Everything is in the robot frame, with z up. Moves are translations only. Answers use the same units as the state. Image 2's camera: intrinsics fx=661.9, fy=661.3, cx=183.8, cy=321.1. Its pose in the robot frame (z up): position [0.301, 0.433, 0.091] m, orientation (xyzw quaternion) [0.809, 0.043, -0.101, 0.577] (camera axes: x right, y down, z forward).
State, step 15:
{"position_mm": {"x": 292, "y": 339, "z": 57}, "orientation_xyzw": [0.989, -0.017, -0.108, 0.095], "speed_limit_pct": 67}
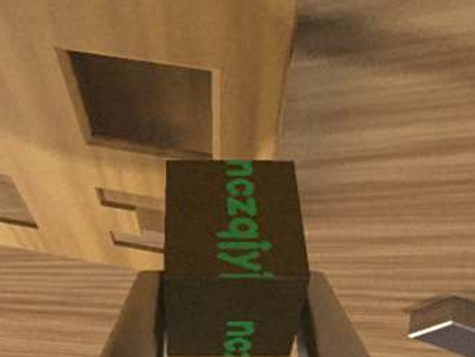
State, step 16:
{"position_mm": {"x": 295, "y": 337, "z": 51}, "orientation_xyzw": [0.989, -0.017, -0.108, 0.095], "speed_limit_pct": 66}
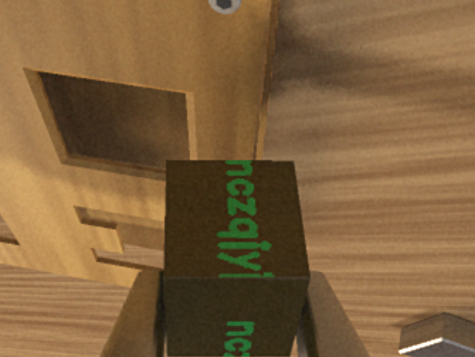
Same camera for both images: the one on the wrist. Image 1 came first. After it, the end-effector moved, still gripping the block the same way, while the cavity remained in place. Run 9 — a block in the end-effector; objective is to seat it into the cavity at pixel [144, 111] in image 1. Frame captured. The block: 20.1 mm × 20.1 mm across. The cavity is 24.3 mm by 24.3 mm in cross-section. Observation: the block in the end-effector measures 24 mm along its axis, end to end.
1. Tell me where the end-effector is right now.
{"x": 295, "y": 337, "z": 51}
